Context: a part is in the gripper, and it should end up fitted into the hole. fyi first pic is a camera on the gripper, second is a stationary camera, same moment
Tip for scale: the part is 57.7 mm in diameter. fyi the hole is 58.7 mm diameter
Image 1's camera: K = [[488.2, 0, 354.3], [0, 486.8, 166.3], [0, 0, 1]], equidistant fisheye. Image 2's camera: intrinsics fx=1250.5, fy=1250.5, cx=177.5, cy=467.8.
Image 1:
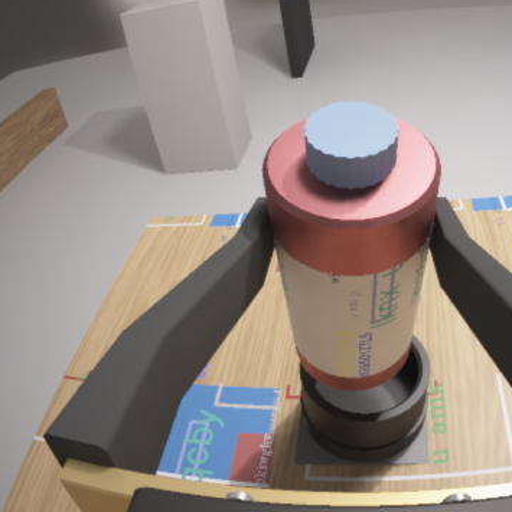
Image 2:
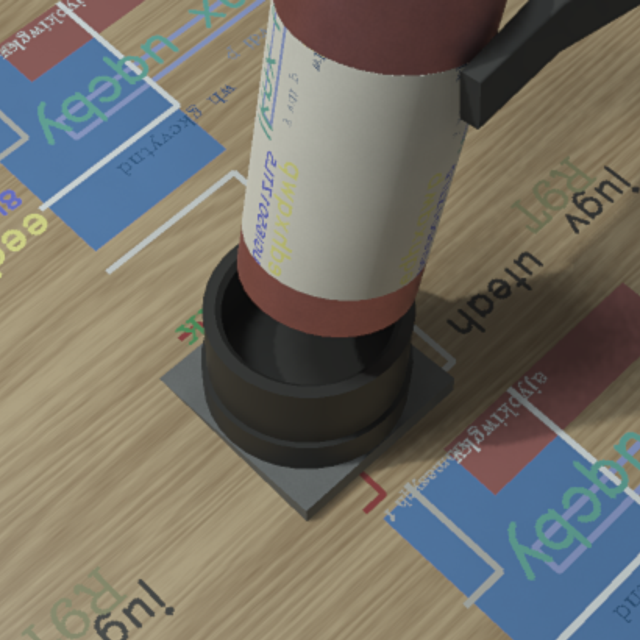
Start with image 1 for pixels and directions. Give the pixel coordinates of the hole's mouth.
(365,365)

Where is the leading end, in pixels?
(352,340)

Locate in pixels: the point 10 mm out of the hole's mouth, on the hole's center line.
(365,355)

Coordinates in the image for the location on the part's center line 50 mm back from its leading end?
(352,285)

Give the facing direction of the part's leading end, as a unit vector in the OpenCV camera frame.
[0.00, 0.75, 0.66]

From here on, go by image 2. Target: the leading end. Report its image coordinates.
(327,272)

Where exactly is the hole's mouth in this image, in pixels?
(308,306)

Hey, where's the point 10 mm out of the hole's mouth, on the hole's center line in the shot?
(308,288)

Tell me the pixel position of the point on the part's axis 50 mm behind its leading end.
(354,148)

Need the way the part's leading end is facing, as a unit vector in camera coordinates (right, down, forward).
[-0.06, 0.57, 0.82]

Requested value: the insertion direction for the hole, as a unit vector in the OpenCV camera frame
[0.07, 0.46, 0.88]

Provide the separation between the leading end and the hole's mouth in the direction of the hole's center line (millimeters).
23.7 mm

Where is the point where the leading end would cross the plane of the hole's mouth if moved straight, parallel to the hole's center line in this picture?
(324,314)

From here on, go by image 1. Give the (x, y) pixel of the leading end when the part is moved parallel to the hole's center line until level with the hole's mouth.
(353,367)

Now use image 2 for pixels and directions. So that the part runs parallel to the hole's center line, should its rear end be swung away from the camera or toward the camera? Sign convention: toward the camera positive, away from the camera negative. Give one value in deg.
8

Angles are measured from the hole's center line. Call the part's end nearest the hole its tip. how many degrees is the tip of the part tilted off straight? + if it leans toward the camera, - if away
+8°

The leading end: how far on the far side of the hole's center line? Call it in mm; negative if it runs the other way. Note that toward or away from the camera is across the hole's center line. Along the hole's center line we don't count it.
-3.2

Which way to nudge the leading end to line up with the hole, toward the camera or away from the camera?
away

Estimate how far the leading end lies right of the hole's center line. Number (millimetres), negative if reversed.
5.6
